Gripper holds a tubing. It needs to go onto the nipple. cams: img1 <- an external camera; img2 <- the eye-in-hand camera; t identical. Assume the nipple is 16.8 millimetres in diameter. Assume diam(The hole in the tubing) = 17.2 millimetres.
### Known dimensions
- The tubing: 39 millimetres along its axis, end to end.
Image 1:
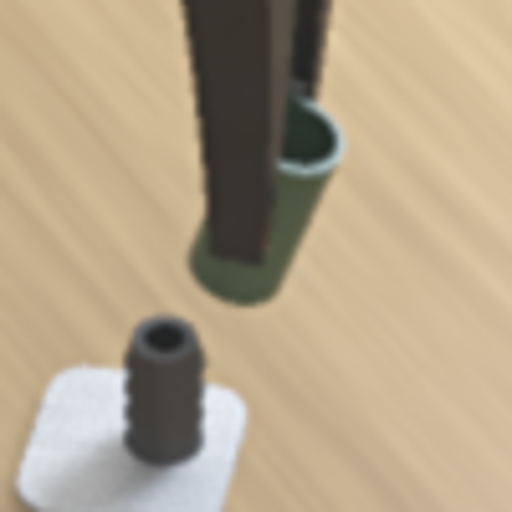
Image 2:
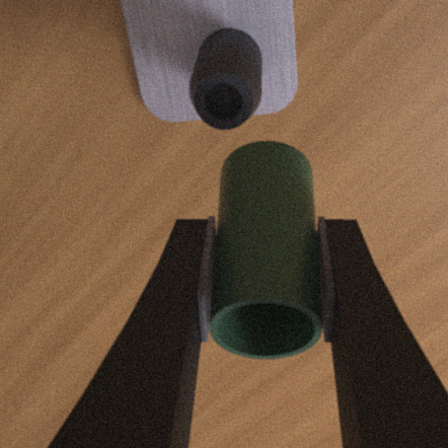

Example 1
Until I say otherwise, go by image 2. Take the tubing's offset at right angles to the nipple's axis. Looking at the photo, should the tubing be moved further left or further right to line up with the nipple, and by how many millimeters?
Further left, 10.5 mm
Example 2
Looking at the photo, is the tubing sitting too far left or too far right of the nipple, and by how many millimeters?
Too far right, 10.5 mm
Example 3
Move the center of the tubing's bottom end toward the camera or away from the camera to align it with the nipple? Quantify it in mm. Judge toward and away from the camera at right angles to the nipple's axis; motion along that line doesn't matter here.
toward, 10.4 mm
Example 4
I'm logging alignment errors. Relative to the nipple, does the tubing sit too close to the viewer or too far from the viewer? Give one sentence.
It sits too far from the viewer.
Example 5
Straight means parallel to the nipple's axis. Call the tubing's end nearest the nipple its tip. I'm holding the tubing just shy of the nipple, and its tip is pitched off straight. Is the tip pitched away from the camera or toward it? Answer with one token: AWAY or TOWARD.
TOWARD
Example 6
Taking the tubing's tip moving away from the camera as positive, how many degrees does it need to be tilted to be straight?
16°
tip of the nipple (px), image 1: (164, 337)
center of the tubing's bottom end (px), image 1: (235, 268)
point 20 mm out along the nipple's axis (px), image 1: (165, 263)
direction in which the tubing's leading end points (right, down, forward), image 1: [-0.21, 0.62, 0.76]
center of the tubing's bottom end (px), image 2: (266, 175)
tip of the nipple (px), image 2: (223, 102)
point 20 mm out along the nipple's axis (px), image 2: (217, 139)
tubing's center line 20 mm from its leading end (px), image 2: (266, 247)
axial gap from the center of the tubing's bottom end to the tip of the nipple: 13.2 mm
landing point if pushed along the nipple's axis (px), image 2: (266, 149)
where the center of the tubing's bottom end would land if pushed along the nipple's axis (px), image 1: (233, 317)
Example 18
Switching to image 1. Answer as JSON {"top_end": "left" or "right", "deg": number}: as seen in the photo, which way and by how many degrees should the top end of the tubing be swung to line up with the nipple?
{"top_end": "left", "deg": 15}
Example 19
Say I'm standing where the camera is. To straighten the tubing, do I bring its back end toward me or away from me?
Away
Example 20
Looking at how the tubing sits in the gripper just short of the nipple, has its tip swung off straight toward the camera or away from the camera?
Its tip has swung 5° away from the camera.
